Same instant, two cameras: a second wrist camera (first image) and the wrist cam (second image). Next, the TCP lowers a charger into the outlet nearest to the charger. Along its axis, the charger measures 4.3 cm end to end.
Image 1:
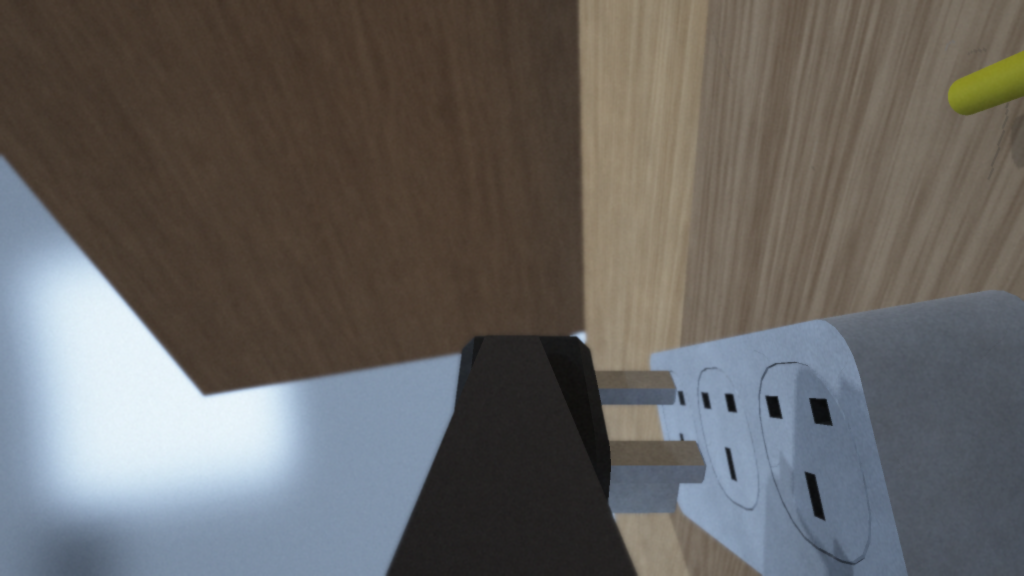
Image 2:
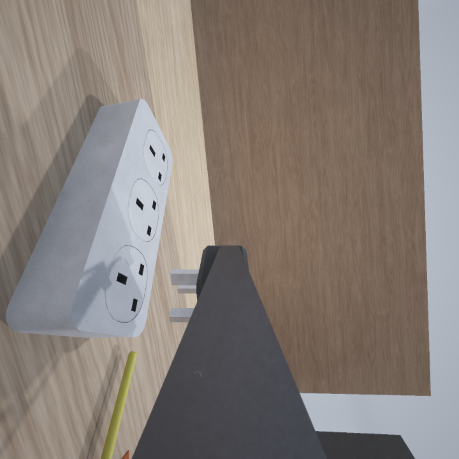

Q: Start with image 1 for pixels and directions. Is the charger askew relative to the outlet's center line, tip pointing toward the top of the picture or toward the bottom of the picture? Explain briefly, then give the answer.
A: Tip at (680,461)
10 mm back along its center line: (628,461)
If it were straight, that would be at (629,470)
The difference has a component of 8.8 px toward the top of the picture
At about 5.4 px/mm, that's 8.8 / 5.4 = 1.6 mm
Its rear end leans asin(1.6 / 10) = 9° that way, so its tip points toward the bottom of the picture
Answer: Down
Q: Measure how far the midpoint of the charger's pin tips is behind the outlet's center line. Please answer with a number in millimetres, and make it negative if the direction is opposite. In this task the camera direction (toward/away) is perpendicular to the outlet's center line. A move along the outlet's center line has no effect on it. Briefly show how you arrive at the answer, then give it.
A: Image 1: tip at (680,461), outlet at (806,457)
Image 2: tip at (172,287), outlet at (129,282)
Let g be the gap along the axis, d the offset away from image 1's camera, and s the offset downward in image 1
s ≈ -3.3 mm
In image 1 it looks 22.2 mm out along the axis: 0.93 g + 0.37 d = 22.2
In image 2 it looks 4.3 mm across the axis (down is positive): -0.99 d - 0.13 s = 4.3
Solving: g = 25.4 mm, d = -3.9 mm
Answer: -3.9
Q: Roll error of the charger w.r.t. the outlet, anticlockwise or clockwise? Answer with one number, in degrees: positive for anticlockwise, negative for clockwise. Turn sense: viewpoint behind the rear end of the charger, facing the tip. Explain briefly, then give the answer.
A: Across its tip, its midline runs from (674,505) to (687,413)
Matched to the outlet, that would run from (682,523) to (678,400)
So it's rolled about 35° clockwise
Answer: -35
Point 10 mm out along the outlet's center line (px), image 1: (756,465)
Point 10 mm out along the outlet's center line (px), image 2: (145,281)
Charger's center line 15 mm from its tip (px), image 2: (198,287)
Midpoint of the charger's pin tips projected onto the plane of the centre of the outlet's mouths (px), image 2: (132,289)
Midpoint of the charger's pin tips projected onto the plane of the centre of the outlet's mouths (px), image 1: (808,438)
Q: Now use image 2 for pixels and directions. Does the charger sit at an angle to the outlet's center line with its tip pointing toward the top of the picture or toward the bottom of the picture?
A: Up
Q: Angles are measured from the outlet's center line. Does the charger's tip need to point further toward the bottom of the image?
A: Yes
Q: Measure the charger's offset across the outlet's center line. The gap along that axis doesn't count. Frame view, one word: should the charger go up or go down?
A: up
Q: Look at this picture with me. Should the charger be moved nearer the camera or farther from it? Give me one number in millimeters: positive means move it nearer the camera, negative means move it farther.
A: +2.8 mm
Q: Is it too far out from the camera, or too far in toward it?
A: Too far out from the camera, 2.8 mm.
